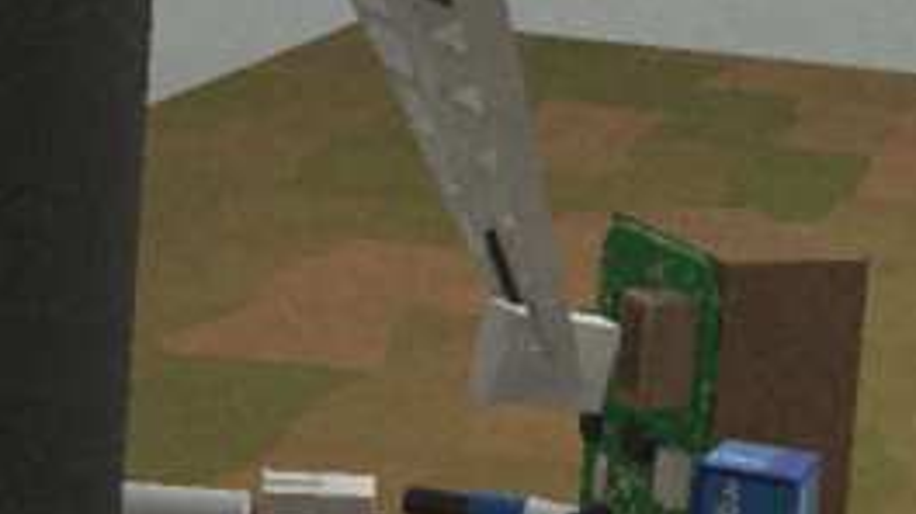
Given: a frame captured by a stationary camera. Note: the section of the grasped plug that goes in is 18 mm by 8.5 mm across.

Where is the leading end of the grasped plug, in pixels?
[600, 364]

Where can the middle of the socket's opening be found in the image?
[630, 349]

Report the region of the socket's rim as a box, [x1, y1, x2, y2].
[616, 300, 643, 399]

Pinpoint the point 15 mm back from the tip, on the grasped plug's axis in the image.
[539, 357]

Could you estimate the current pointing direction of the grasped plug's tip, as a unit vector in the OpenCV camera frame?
[0.80, 0.23, 0.56]

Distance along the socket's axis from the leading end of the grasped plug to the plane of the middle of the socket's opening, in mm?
8.8 mm

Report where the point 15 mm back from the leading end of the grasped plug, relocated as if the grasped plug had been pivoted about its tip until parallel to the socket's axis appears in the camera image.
[534, 367]

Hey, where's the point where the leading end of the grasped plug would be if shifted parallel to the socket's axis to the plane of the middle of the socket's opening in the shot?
[639, 363]

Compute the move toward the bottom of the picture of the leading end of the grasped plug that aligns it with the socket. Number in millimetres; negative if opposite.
-2.9

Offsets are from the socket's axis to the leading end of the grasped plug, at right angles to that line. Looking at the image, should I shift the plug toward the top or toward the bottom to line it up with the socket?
Shift it toward the top of the image.

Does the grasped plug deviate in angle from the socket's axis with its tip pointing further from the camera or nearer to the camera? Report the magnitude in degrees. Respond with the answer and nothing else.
7.0 degrees further

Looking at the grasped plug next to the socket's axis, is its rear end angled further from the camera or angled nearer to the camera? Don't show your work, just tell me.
Nearer

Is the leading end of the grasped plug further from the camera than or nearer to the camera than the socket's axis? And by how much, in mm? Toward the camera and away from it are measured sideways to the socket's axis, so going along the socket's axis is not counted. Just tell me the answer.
4.0 mm nearer

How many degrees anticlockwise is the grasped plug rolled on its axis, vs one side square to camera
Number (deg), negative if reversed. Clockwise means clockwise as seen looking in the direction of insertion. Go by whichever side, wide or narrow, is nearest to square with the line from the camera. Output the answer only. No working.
-11.9

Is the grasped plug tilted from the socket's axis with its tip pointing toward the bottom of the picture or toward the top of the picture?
Down
